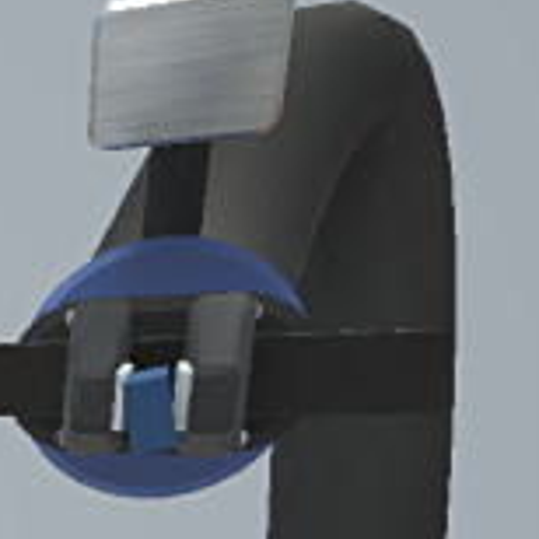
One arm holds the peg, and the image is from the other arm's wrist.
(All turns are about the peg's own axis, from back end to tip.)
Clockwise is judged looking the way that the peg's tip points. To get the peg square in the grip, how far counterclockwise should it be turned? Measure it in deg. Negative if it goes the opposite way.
13
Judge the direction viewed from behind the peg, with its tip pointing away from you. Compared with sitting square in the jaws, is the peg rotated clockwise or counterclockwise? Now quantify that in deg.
Clockwise, 13°
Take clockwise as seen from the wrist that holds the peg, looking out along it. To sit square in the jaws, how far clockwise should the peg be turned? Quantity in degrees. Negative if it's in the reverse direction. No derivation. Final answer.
-13
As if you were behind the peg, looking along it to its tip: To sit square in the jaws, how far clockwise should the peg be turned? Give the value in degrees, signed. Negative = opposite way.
-13
